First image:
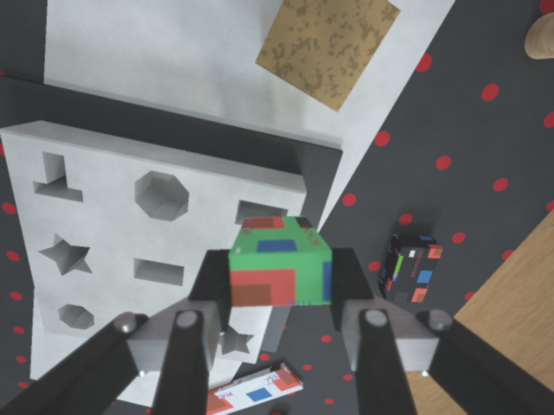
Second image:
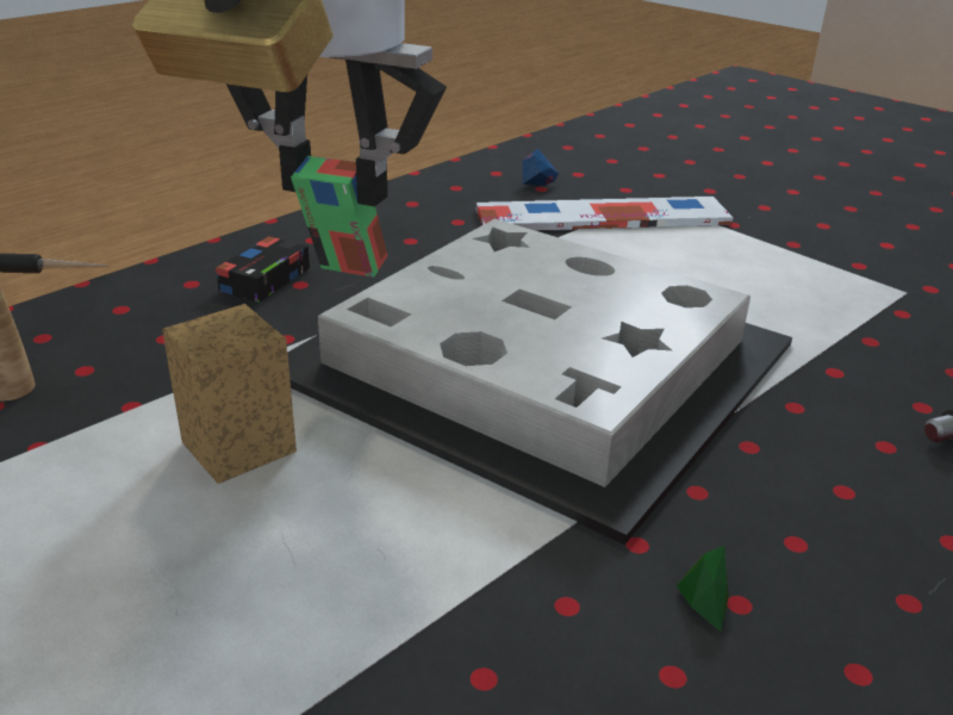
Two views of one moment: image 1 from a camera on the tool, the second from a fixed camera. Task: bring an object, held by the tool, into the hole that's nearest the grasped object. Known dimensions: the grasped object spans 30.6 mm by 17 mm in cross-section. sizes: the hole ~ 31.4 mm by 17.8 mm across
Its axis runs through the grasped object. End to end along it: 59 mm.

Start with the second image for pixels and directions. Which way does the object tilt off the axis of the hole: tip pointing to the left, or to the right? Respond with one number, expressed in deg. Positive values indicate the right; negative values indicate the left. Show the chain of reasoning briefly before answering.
Tip at (354, 262)
50 mm back along its center line: (331, 184)
If it were straight, that would be at (350, 170)
The difference has a component of 18.9 px to the left
At about 2.08 px/mm, that's 18.9 / 2.08 = 9.1 mm
Its rear end leans asin(9.1 / 50) = 10° that way, so its tip points to the right
=> 10

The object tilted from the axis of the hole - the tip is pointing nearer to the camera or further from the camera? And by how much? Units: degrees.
further, 15°

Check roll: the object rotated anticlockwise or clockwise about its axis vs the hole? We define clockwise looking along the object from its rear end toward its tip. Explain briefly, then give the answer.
Across its tip, its midline runs from (329, 258) to (380, 266)
Matched to the hole, that would run from (333, 254) to (376, 271)
So it's rolled about 14° anticlockwise
=> anticlockwise

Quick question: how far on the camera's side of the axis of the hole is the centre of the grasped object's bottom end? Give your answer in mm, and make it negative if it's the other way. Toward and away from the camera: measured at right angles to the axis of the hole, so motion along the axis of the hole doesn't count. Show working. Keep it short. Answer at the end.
The second image: tip at (354, 262), hole at (379, 311)
The first image: tip at (275, 232), hole at (261, 216)
Let g be the gap along the axis, d the offset away from the second image's camera, and s the offset to the right in the second image
s ≈ -11.8 mm
In the second image it looks 25.8 mm out along the axis: 0.88 g + 0.48 d + 0.01 s = 25.8
In the first image it looks 8.4 mm across the axis (right is positive): 0.59 d - 0.81 s = 8.4
Solving: g = 30.5 mm, d = -2.0 mm
=> 2.0
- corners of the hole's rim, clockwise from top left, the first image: (238, 199), (288, 209), (282, 233), (234, 223)
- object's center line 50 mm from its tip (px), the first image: (279, 268)
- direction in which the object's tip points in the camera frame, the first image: [-0.02, -0.13, 0.99]
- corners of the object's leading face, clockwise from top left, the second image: (336, 248), (386, 256), (373, 277), (322, 268)
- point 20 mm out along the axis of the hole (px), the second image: (378, 278)
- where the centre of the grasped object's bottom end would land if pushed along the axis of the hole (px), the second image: (357, 314)
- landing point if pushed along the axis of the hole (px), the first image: (275, 206)

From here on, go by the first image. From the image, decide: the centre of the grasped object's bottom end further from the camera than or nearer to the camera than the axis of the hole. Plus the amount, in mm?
nearer, 8.1 mm

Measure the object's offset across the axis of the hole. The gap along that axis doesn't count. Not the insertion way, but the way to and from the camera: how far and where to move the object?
8.1 mm farther from the camera
